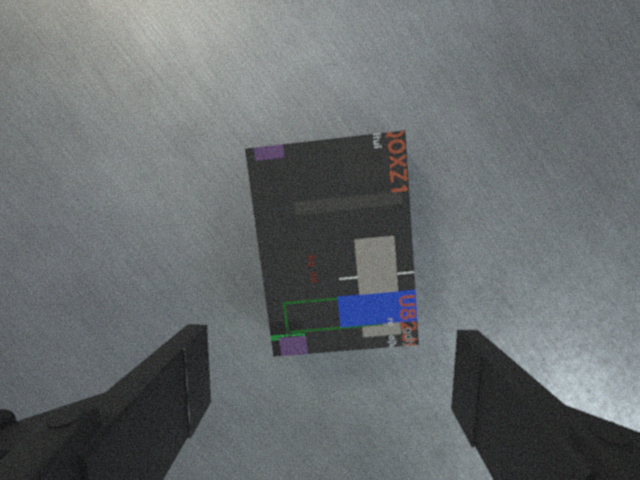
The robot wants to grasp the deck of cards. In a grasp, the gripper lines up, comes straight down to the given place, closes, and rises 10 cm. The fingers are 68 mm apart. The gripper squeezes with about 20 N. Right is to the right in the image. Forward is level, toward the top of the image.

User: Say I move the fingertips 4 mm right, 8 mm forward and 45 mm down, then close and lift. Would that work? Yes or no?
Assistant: Yes

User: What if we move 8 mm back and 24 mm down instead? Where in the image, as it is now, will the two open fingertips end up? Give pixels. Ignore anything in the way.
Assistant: [235, 348] and [427, 352]

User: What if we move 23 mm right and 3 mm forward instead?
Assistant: [291, 355] and [541, 361]

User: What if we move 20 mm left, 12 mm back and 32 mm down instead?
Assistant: [190, 346] and [367, 350]
